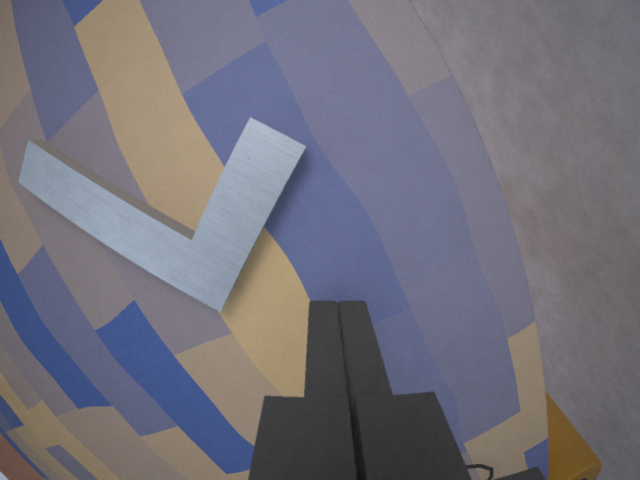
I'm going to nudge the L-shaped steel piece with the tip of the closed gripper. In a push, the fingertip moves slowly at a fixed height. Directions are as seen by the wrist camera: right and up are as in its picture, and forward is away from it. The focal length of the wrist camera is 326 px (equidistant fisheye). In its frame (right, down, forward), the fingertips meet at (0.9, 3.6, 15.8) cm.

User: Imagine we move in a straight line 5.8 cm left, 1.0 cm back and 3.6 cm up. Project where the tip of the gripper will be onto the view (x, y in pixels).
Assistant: (213, 241)

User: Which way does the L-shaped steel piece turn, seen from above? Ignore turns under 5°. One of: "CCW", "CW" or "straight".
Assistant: straight
